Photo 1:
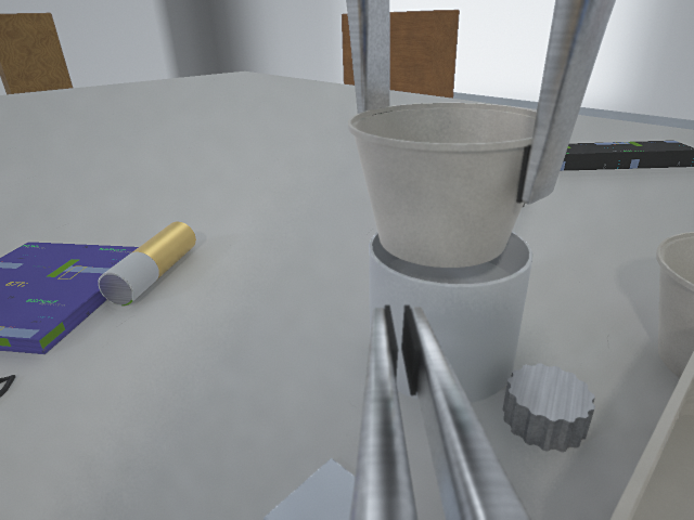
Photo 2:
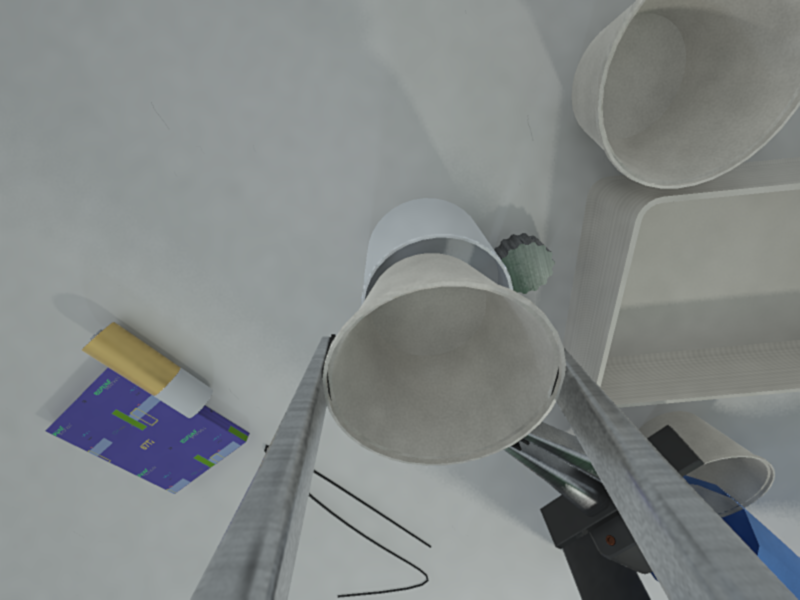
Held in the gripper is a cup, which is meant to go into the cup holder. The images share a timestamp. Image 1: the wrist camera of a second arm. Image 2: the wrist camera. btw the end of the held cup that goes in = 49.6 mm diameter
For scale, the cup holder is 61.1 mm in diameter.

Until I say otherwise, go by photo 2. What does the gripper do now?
It's lined up and straight, so push it straight in.
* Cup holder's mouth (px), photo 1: [448, 245]
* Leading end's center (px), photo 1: [441, 238]
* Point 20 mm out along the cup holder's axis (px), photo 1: [452, 197]
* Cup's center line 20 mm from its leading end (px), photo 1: [444, 191]
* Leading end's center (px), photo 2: [428, 308]
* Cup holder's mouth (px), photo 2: [437, 306]
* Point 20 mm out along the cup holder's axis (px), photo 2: [443, 334]
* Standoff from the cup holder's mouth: 2 mm
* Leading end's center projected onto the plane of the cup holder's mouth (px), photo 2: [428, 306]
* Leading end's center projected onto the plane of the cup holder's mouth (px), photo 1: [440, 242]
